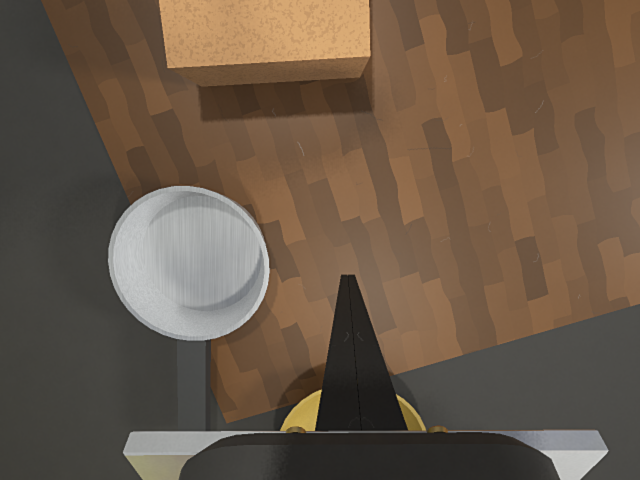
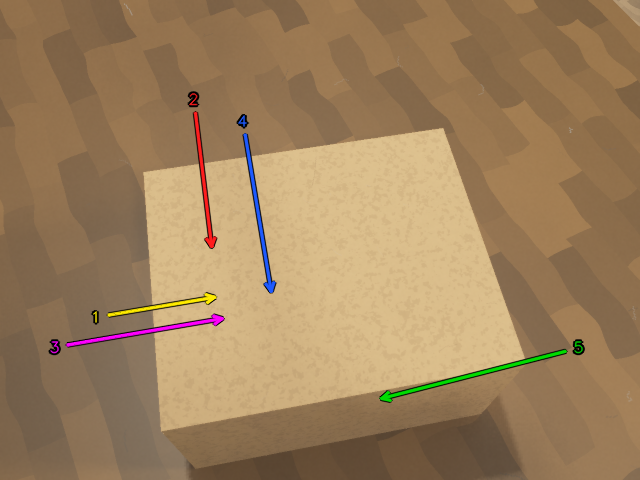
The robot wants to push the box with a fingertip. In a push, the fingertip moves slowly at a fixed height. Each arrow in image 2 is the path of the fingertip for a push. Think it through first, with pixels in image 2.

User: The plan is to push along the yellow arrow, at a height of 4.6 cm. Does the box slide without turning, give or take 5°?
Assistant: Center of mass: [319, 298]
Path: [109, 314] to [214, 297]
Looking along the push, its line passes 0.1 cm left of the center of mass.
That leaves almost no lever to turn it.
Answer: Yes
